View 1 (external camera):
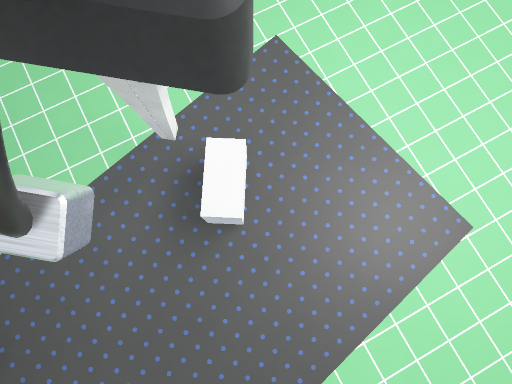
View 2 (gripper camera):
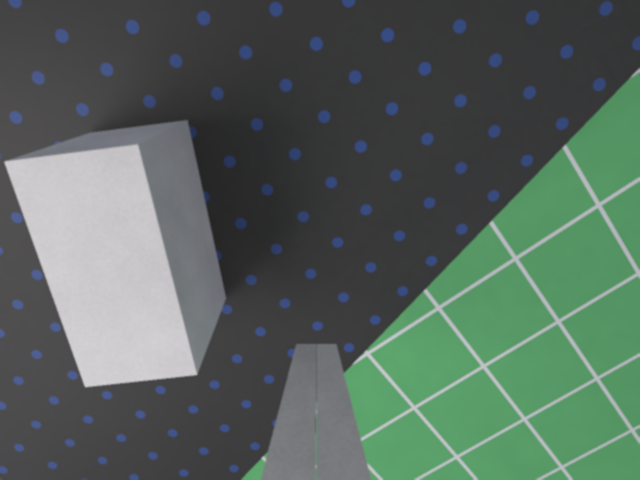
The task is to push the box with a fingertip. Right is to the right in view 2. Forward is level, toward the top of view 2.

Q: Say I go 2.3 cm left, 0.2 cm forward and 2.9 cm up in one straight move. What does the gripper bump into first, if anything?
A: Nothing
